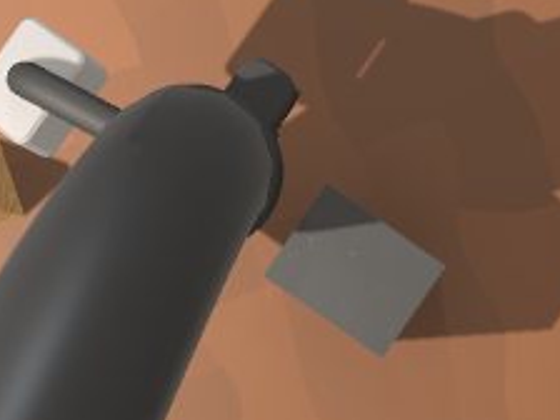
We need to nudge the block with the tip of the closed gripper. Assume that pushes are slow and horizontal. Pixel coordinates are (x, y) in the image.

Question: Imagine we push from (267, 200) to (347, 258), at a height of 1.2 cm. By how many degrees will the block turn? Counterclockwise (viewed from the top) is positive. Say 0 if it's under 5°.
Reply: 0
